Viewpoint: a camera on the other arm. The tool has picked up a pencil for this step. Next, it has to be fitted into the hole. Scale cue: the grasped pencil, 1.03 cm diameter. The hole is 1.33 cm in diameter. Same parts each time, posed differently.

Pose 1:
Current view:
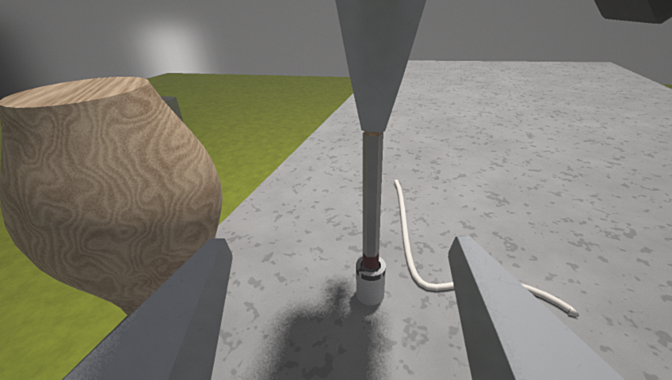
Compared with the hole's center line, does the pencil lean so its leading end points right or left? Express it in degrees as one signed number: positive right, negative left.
0
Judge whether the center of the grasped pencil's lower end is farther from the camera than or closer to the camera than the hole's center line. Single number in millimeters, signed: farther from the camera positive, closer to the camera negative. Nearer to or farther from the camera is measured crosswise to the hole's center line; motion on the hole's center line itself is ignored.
+0.3
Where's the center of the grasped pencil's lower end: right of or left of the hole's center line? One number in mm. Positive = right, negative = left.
-0.1
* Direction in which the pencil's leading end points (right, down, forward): [0.04, 0.86, 0.52]

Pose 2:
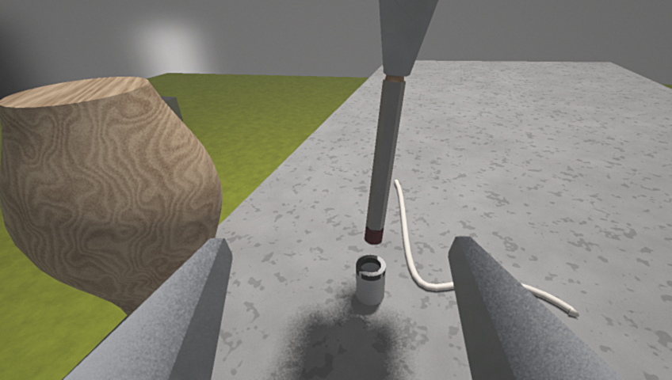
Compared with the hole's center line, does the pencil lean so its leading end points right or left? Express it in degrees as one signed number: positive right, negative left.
-5
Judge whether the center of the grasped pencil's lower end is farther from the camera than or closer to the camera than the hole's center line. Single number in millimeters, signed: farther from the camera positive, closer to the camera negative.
-7.4
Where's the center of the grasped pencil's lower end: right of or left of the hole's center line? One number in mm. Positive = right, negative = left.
+1.0
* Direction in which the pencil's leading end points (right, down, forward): [-0.06, 0.88, 0.46]

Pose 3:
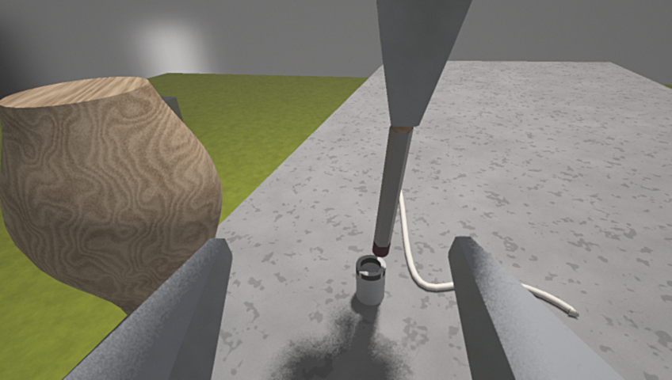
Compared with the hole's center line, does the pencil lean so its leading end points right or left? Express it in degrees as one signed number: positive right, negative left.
-4
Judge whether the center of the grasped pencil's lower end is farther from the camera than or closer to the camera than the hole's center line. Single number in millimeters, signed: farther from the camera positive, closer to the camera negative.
-0.1
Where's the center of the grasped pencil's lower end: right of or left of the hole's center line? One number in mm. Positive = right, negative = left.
+5.7
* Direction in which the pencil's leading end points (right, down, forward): [-0.01, 0.73, 0.69]

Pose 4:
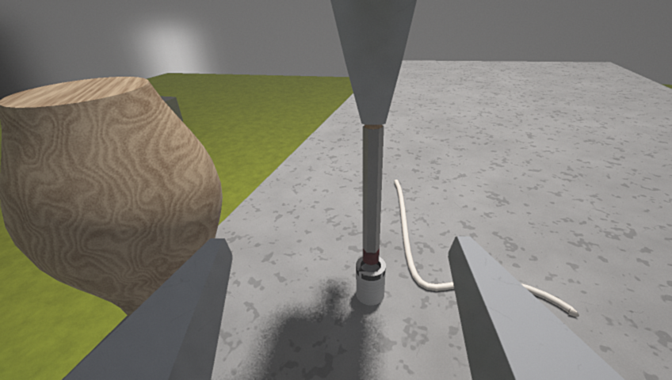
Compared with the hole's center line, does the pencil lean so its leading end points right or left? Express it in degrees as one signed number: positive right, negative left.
0
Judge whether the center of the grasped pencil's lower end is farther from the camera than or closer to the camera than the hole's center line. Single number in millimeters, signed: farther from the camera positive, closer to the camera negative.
0.0
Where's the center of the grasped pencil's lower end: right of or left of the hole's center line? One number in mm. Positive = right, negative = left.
0.0
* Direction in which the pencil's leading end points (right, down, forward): [0.04, 0.86, 0.52]

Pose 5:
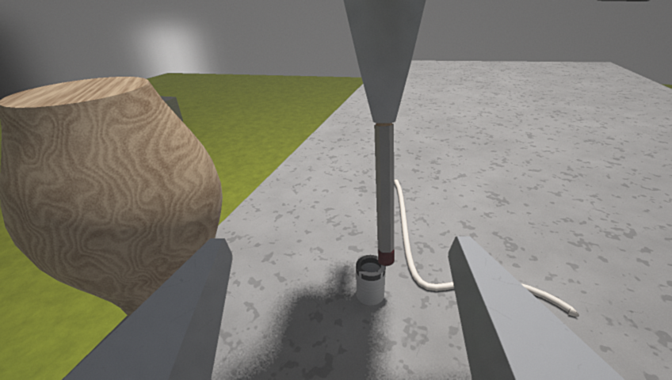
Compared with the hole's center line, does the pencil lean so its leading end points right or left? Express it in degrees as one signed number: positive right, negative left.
+3
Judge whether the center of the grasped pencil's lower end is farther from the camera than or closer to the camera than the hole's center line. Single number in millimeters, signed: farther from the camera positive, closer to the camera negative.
+2.5
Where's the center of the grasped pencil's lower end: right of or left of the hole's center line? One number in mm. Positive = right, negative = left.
+9.6
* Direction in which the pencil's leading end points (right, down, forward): [0.07, 0.92, 0.40]

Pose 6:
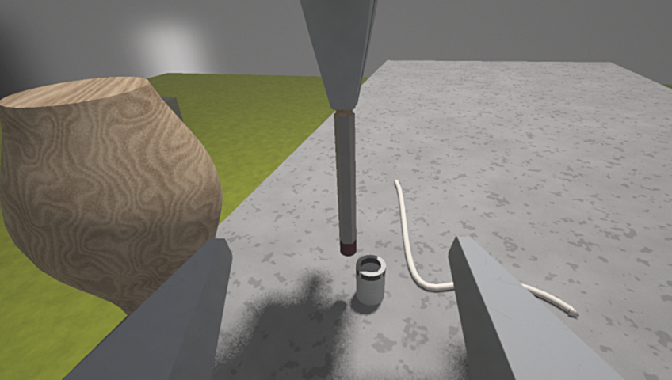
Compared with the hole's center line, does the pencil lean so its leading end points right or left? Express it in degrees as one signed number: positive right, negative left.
0
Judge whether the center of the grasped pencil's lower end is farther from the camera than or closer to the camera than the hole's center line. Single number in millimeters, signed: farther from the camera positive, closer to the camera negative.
+0.7
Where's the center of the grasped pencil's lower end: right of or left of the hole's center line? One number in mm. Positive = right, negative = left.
-14.0
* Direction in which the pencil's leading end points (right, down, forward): [0.04, 0.86, 0.52]

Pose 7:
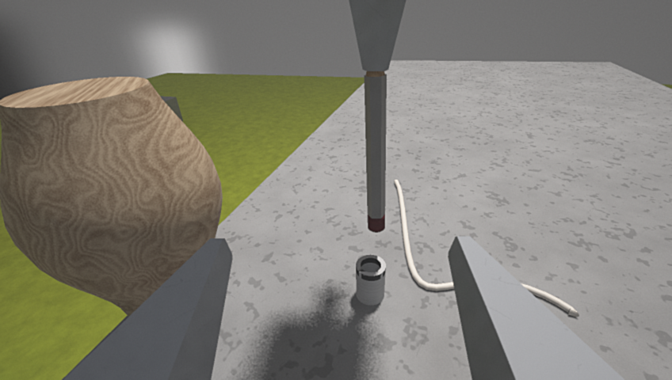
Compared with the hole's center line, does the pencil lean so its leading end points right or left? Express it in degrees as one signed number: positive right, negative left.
+2
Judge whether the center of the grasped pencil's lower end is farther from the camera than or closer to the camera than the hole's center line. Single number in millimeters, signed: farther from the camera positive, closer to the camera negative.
+2.7
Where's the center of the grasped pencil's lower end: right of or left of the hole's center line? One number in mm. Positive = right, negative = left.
+2.8
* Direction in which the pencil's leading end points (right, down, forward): [0.07, 0.86, 0.51]

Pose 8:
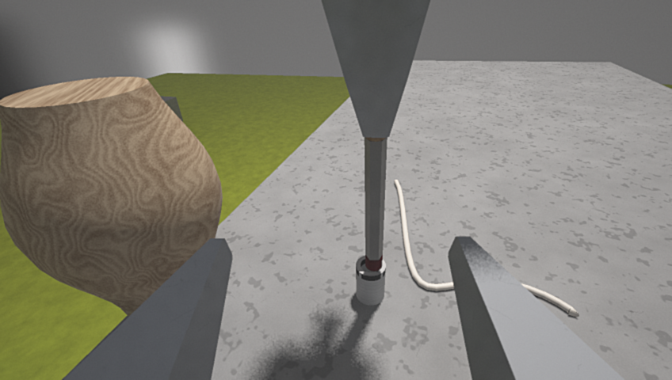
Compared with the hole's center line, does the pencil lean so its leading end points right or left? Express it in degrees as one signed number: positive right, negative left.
0
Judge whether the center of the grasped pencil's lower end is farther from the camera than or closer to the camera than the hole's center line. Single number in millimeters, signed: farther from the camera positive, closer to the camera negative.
-5.0
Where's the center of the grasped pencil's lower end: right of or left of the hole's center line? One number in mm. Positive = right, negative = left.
+1.9
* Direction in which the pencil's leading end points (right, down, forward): [0.06, 0.80, 0.60]
